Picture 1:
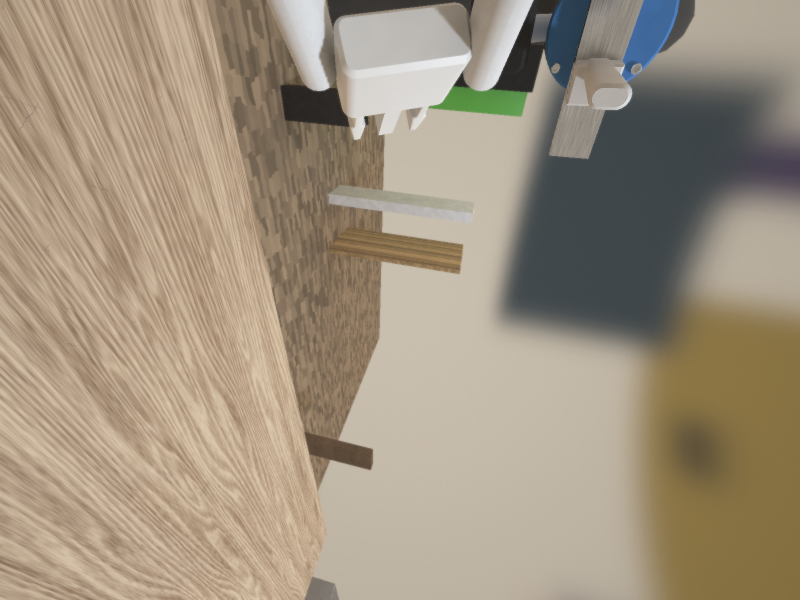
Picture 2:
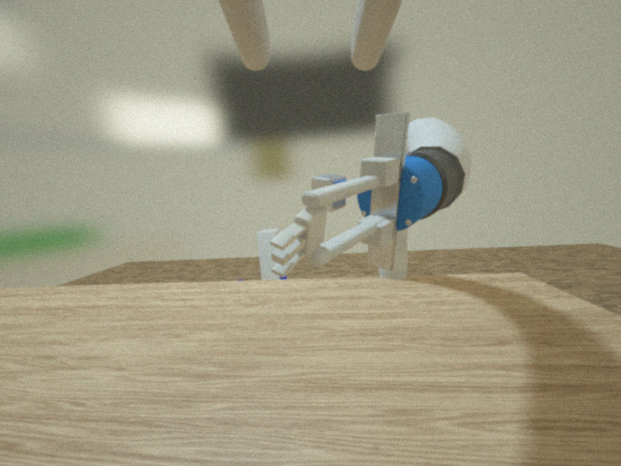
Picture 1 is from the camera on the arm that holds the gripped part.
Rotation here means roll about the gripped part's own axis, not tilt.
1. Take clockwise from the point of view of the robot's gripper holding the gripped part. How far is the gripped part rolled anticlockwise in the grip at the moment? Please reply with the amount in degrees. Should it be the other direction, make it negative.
12.0

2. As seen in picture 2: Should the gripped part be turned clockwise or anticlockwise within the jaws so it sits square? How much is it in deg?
Anticlockwise, 12.0°

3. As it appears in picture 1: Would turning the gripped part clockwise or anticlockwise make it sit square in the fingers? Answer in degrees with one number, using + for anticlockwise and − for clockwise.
-12.0

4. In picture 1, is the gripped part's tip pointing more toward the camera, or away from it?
Away

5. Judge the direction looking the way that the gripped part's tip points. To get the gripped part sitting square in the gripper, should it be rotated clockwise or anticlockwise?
Clockwise
